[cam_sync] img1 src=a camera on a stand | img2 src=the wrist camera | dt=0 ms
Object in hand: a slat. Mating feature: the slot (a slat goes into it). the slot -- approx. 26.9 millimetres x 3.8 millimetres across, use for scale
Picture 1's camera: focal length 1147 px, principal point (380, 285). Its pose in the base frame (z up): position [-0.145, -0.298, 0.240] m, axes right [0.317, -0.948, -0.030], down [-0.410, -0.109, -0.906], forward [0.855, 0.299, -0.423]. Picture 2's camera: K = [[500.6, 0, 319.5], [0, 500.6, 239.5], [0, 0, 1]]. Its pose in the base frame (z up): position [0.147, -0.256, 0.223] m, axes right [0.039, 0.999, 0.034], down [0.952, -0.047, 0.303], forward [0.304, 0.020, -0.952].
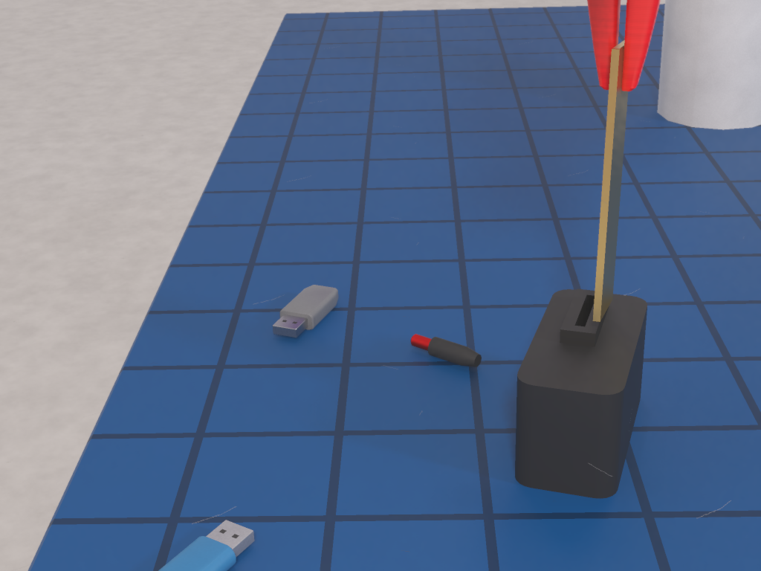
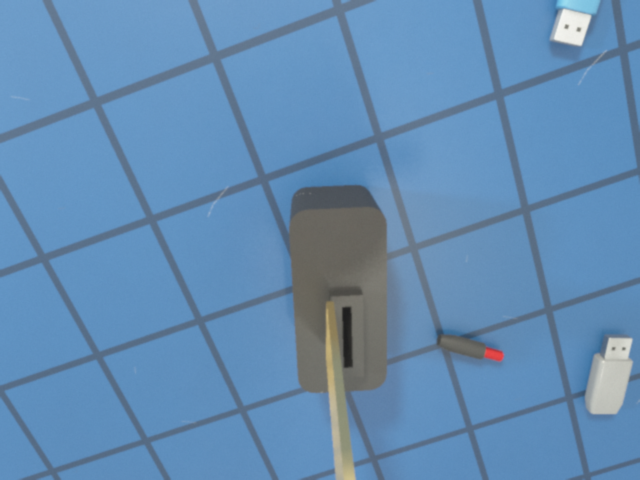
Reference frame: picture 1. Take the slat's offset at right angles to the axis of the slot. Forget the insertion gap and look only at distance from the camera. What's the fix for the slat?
Move it away from the camera.
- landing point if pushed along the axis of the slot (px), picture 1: (602, 318)
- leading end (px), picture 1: (602, 310)
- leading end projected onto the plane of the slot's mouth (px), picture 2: (329, 326)
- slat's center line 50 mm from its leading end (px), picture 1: (612, 177)
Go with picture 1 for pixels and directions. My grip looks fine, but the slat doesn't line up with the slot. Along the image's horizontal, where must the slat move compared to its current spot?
To the left of it.
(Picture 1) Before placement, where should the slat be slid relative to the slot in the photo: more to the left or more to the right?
It should be slid more to the left.
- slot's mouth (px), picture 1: (585, 310)
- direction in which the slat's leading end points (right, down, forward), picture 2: [-0.04, -0.41, 0.91]
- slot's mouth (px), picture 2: (347, 337)
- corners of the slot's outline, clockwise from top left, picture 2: (341, 306), (351, 306), (352, 367), (343, 368)
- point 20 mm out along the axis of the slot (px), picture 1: (588, 261)
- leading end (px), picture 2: (329, 330)
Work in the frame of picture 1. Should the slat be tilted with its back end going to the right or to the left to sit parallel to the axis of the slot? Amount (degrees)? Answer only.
left, 1°
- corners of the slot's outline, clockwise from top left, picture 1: (586, 294), (596, 295), (585, 326), (574, 325)
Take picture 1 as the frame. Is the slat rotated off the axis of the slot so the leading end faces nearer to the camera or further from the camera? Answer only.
nearer
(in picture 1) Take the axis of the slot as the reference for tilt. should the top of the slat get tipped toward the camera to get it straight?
yes
